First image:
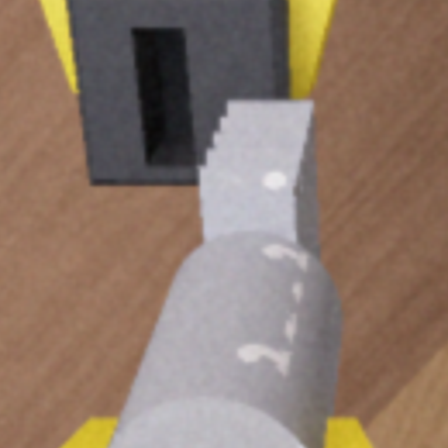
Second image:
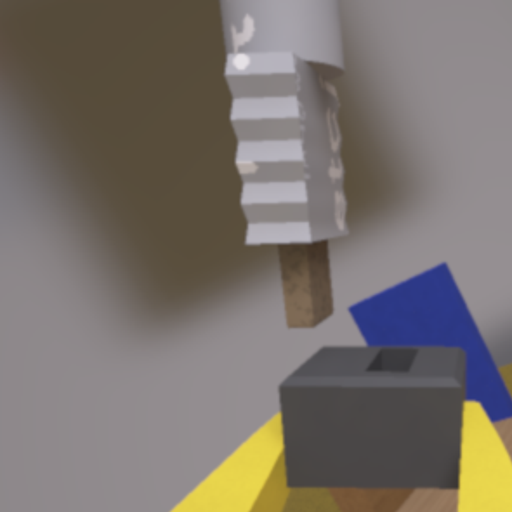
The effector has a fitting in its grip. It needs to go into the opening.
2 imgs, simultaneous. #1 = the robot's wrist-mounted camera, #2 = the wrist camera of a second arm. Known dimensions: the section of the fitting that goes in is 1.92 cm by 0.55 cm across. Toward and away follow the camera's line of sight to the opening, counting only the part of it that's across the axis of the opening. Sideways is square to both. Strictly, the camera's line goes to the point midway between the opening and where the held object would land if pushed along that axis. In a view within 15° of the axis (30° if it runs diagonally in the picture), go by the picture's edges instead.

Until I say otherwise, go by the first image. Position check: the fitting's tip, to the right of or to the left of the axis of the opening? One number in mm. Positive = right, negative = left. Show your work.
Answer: Tip at x=287, y=187, opening at x=164, y=99
Gap along the axis ≈ 5.7 mm
Pushed straight in, it lands at x=291, y=175
Its miss has a component of 147.2 px right
Scale that way ≈ 6.49 px/mm
Offset = 147.2 / 6.49 = 22.7 mm
Final answer: 22.7
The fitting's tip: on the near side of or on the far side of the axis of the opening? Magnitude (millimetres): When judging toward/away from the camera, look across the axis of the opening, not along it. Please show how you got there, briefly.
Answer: The first image: tip at x=287, y=187, opening at x=164, y=99
The second image: tip at x=312, y=320, opening at x=394, y=359
Let g be the gap along the axis, d the offset away from the first image's camera, and s the offset to the right in the first image
s ≈ 22.7 mm
In the first image it looks -0.2 mm out along the axis: 0.34 g + 0.93 d - 0.15 s = -0.2
In the second image it looks 8.6 mm out along the axis: 0.98 g + 0.17 d + 0.13 s = 8.6
Solving: g = 5.5 mm, d = 1.4 mm
Final answer: Far side, 1.4 mm
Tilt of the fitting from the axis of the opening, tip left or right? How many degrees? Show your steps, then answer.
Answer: Tip at x=287, y=187
50 mm back along its center line: x=254, y=322
If it were straight, that would be at x=242, y=323
The difference has a component of 10.5 px right
At about 8.1 px/mm, that's 10.5 / 8.1 = 1.3 mm
Its tail end leans asin(1.3 / 50) = 1° that way, so its tip points left
Final answer: Left, 1°
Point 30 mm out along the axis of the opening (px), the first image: x=123, y=160
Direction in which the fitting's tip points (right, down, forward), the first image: [0.01, -0.52, 0.85]
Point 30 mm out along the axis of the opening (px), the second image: x=389, y=202
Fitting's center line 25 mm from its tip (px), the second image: x=300, y=199
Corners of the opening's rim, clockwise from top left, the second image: x=381, y=348, x=419, y=348, x=408, y=371, x=364, y=371
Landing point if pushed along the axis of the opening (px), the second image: x=313, y=346
